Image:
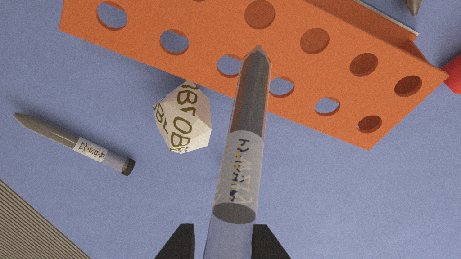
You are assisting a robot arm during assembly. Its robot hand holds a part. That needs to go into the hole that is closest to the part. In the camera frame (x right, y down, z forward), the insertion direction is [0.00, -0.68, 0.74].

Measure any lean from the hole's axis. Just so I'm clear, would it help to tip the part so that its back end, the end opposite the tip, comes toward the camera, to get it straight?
Yes

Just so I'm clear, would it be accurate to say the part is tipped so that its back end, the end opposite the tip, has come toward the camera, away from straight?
No
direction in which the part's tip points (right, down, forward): [0.14, -0.76, 0.64]

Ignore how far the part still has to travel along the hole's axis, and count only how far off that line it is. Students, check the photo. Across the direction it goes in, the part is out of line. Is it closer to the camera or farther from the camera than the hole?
Closer

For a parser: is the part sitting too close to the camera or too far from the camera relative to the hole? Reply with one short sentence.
It is too close to the camera.
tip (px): (258, 48)
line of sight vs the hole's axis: 25°
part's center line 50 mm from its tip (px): (245, 137)
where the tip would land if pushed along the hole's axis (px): (254, 14)
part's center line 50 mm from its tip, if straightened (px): (268, 125)

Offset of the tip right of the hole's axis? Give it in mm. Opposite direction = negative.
-2.6

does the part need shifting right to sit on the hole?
yes
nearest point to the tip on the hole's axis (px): (264, 49)
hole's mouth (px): (259, 15)
